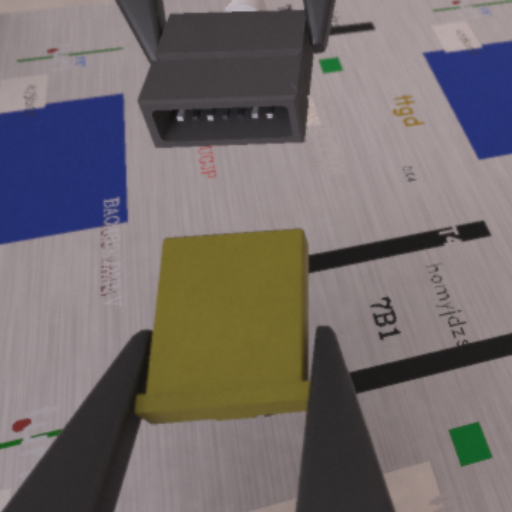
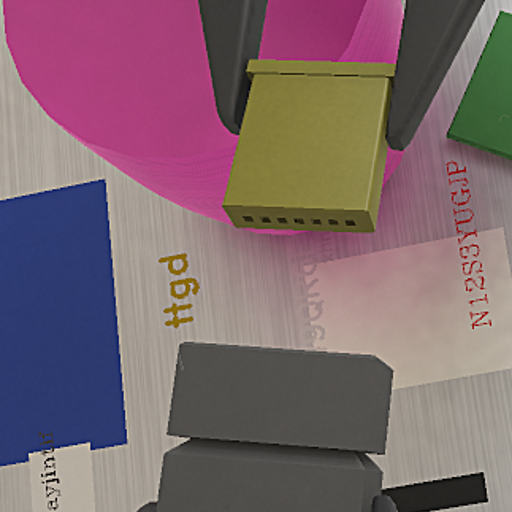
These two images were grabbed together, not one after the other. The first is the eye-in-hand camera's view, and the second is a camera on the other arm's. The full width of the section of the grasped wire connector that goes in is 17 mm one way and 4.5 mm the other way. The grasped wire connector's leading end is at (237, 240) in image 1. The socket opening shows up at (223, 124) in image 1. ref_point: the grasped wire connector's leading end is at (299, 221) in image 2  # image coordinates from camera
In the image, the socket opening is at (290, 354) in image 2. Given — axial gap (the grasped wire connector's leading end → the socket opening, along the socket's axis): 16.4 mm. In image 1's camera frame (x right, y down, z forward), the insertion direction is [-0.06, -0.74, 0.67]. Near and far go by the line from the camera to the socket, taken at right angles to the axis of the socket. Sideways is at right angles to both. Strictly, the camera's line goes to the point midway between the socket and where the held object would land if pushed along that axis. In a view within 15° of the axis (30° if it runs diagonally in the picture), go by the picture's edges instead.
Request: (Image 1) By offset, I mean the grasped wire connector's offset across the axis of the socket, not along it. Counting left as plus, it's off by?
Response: -5 mm

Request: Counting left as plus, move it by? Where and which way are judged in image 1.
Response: 5 mm

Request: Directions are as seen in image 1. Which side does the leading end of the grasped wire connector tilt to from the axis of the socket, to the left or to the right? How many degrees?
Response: 6° left

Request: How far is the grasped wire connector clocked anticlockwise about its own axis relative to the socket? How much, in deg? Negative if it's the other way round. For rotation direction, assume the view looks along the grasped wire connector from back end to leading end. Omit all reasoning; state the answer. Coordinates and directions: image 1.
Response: 1

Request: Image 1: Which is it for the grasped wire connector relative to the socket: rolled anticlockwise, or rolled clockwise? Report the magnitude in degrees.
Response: 1° anticlockwise

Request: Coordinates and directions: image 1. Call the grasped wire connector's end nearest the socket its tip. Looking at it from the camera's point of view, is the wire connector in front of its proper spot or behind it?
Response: behind

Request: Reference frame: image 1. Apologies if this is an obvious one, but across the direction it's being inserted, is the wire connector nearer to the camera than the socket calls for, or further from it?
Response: further

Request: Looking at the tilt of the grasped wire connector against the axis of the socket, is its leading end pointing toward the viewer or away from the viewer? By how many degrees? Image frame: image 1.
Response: 13° toward

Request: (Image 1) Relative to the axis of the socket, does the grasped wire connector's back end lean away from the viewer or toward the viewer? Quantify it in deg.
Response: 13° away
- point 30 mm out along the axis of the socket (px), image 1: (182, 301)
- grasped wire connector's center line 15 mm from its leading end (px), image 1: (231, 355)
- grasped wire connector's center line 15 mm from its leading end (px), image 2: (319, 117)
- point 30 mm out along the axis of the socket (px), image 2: (323, 87)
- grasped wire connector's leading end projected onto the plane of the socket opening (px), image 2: (282, 361)
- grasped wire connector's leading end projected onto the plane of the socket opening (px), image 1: (252, 154)

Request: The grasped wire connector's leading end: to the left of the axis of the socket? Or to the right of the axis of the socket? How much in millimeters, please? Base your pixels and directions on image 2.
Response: 1 mm left

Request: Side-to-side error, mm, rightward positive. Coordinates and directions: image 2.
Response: -1 mm
